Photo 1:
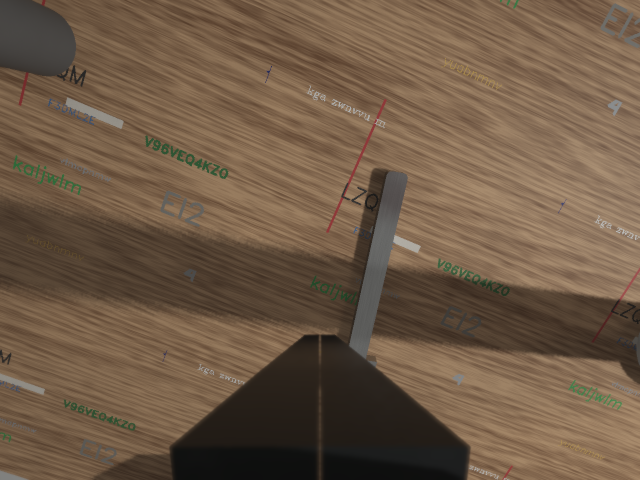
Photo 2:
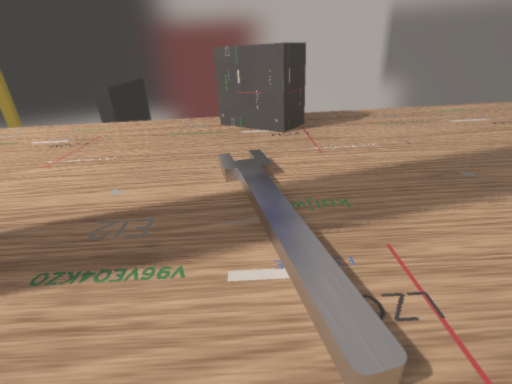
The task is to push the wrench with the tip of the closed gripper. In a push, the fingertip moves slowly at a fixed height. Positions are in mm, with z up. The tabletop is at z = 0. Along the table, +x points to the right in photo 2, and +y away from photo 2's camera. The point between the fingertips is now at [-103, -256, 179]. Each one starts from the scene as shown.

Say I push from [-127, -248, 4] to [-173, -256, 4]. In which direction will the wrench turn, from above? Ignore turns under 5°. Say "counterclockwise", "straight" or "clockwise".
clockwise

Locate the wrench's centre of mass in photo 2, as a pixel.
[268, 202]

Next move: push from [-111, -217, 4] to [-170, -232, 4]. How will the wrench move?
It slides, and turns clockwise by about 20° (seen from above).

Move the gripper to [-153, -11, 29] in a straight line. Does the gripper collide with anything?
Yes

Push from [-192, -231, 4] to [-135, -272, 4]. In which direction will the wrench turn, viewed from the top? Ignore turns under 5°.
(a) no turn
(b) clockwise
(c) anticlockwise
c

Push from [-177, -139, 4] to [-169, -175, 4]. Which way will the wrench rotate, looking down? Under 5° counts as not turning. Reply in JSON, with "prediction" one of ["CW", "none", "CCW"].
{"prediction": "none"}

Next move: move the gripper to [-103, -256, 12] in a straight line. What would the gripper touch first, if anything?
Nothing

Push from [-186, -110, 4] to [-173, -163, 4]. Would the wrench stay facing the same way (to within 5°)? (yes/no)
yes

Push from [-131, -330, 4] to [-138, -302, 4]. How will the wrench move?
It slides along with almost no turn.

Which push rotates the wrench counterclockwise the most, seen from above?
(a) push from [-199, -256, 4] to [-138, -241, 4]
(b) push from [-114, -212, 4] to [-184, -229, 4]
(a)
